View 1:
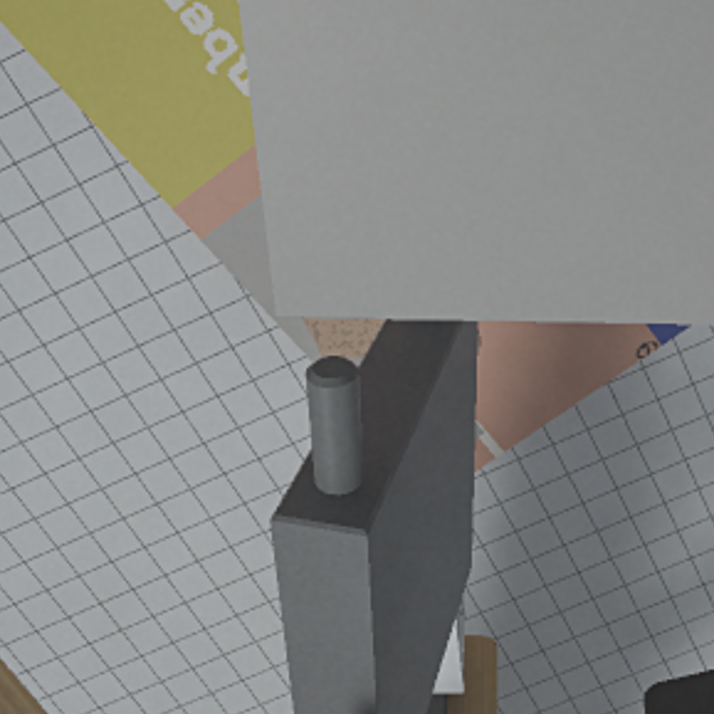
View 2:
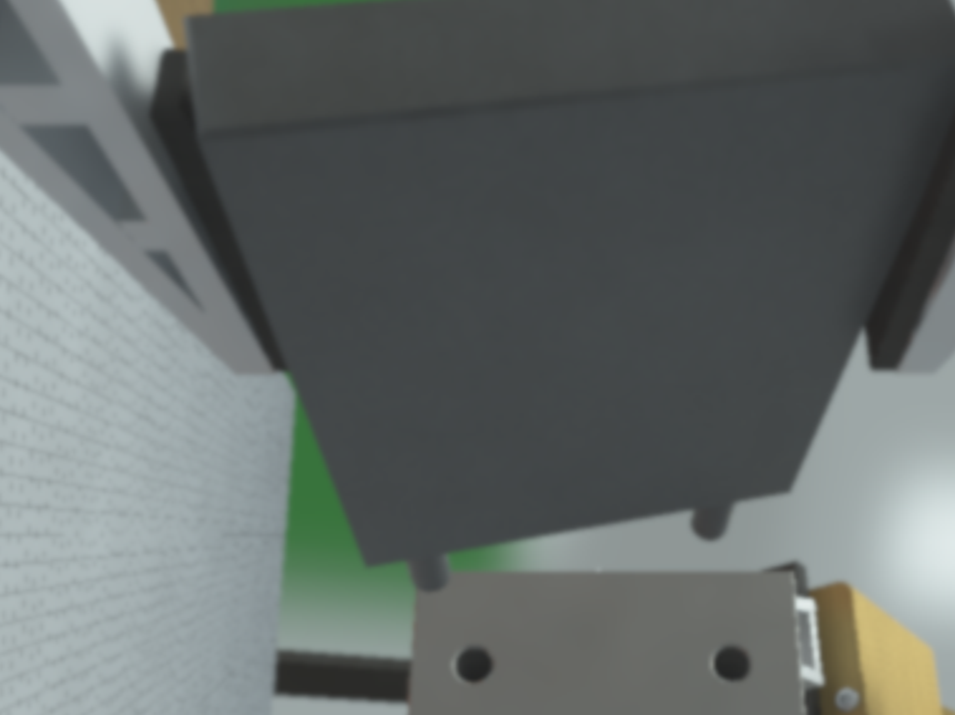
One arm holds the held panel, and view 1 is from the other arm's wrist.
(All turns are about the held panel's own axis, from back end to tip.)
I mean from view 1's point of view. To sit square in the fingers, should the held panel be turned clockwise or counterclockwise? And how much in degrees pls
counterclockwise, 12.1°

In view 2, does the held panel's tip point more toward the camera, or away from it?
away
